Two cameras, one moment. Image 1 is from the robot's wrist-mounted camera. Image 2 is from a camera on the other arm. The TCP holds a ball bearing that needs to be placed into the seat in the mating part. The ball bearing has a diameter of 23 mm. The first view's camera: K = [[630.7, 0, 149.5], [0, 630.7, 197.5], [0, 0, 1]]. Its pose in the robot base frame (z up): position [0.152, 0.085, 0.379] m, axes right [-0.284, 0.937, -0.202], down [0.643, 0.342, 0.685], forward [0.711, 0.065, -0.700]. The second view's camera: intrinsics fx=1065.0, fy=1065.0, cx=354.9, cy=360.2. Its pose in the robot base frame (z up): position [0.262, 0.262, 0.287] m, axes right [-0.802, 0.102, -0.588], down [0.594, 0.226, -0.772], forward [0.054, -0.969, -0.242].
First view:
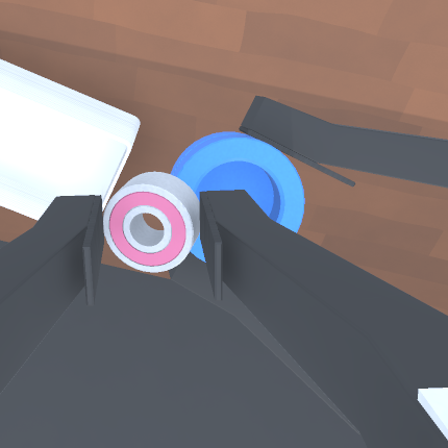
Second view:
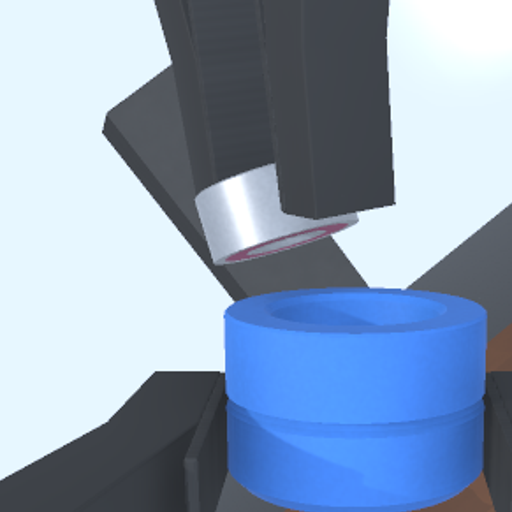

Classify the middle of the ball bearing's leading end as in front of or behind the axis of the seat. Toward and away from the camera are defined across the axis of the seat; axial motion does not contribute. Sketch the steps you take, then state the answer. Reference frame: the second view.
The second view: leading end at (286, 242), seat at (355, 307)
The first view: leading end at (158, 214), seat at (237, 204)
Let g be the gap along the axis, d the offset away from the second view's camera, and s the offset to the right in the second view
s ≈ -9.8 mm
In the second view it looks 10.0 mm out along the axis: 0.98 g + 0.18 d + 0.01 s = 10.0
In the first view it looks -10.2 mm out along the axis: 0.23 g - 0.86 d - 0.45 s = -10.2
Solving: g = 6.8 mm, d = 18.8 mm
Final answer: Behind
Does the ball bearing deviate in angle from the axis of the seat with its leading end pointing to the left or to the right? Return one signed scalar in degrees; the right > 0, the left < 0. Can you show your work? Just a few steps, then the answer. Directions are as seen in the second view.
Leading end at (286, 242)
10 mm back along its center line: (267, 179)
If it were straight, that would be at (285, 176)
The difference has a component of 18.6 px to the left
At about 6.62 px/mm, that's 18.6 / 6.62 = 2.8 mm
Its tail end leans asin(2.8 / 10) = 16° that way, so its leading end points to the right
Final answer: 16
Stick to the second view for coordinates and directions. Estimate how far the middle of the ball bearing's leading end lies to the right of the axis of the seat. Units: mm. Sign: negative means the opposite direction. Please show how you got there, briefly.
Leading end at (286, 242), seat at (355, 307)
Gap along the axis ≈ 6.8 mm
Pushed straight in, it lands at (287, 286)
Its miss has a component of 67.5 px to the left
Scale that way ≈ 6.87 px/mm
Offset = 67.5 / 6.87 = 9.8 mm
Final answer: -9.8
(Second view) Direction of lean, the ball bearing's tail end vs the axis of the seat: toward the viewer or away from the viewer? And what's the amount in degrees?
Away, 12°
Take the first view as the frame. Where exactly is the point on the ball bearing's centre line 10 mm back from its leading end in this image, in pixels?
(147, 229)
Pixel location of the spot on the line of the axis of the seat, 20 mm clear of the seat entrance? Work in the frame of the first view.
(249, 220)
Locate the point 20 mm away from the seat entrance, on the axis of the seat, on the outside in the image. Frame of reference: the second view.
(355, 159)
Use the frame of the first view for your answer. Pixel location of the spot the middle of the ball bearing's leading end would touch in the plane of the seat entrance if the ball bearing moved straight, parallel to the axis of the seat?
(158, 209)
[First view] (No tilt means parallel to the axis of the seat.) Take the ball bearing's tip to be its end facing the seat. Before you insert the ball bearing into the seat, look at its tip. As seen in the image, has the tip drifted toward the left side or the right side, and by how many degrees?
The right side, 17 degrees
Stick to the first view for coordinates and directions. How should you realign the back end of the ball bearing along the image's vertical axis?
Tilt it up
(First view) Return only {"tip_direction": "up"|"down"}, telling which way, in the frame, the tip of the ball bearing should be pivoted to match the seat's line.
{"tip_direction": "down"}
